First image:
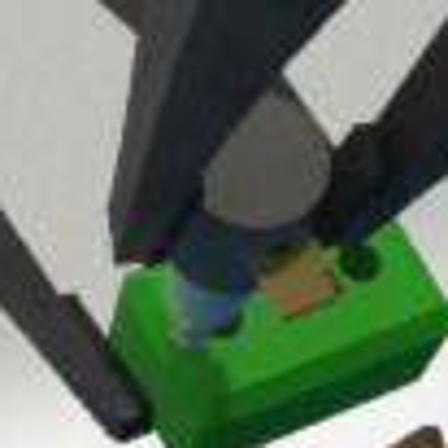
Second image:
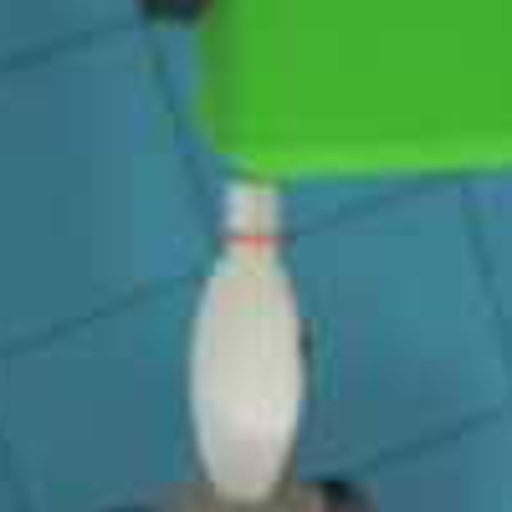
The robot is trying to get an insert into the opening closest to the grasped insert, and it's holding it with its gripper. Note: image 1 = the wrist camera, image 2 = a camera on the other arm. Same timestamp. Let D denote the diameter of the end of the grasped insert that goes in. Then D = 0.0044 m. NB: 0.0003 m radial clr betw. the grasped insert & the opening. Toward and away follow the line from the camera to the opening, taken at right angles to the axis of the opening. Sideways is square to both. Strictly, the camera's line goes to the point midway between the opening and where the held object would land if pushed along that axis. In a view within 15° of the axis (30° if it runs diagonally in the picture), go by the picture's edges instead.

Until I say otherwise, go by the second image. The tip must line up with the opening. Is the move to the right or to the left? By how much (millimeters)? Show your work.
Tip at (251, 179), opening at (306, 163)
Gap along the axis ≈ 1.1 mm
Pushed straight in, it lands at (250, 165)
Its miss has a component of 55.6 px to the left
Scale that way ≈ 12.65 px/mm
Offset = 55.6 / 12.65 = 4.4 mm
=> 4.4 mm right
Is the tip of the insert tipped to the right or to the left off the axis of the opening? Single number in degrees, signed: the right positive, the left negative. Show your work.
Tip at (251, 179)
20 mm back along its center line: (244, 423)
If it were straight, that would be at (260, 427)
The difference has a component of 16.4 px to the left
At about 12.48 px/mm, that's 16.4 / 12.48 = 1.3 mm
Its rear end leans asin(1.3 / 20) = 4° that way, so its tip points to the right
=> +4
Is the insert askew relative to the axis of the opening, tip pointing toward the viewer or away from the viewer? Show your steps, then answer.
Tip at (251, 179)
20 mm back along its center line: (244, 423)
If it were straight, that would be at (260, 427)
The difference has a component of 3.1 px away from the viewer
At about 3.03 px/mm, that's 3.1 / 3.03 = 1.0 mm
Its rear end leans asin(1.0 / 20) = 3° that way, so its tip points toward the viewer
=> toward
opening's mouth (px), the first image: (221, 318)
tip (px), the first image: (190, 332)
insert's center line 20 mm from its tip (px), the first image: (218, 256)
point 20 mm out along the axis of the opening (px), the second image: (315, 411)
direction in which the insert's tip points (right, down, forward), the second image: [0.02, -0.99, -0.12]
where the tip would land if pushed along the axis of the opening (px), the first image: (188, 336)
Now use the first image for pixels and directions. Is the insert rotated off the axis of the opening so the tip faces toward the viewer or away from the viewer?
away
